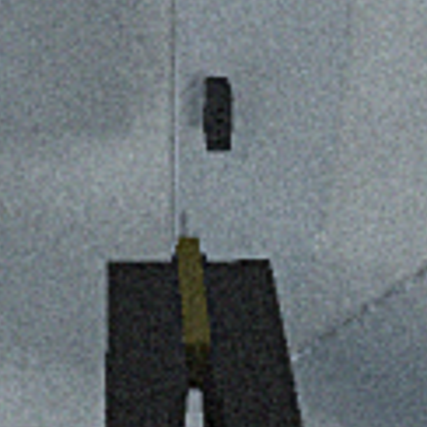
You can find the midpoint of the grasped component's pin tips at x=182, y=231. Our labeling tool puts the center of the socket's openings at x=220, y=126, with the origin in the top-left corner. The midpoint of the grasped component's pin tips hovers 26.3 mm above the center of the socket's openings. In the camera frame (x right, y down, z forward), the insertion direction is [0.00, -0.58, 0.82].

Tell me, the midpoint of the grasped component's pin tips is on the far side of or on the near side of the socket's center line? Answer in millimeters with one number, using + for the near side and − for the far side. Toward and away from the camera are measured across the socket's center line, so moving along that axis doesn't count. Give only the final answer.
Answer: -2.2

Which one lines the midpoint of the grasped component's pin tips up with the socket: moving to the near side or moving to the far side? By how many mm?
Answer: near side, 2.2 mm

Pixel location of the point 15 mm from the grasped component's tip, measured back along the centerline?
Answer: x=188, y=294

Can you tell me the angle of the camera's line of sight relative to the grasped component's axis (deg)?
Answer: 41 deg

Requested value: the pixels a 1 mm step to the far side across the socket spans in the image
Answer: 4.2

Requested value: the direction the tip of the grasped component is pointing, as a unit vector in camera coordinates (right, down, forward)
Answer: [0.00, -0.58, 0.82]

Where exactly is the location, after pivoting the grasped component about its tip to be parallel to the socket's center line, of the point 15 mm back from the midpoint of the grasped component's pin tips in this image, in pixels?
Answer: x=188, y=294

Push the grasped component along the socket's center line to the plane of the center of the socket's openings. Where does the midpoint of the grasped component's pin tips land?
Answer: x=173, y=143
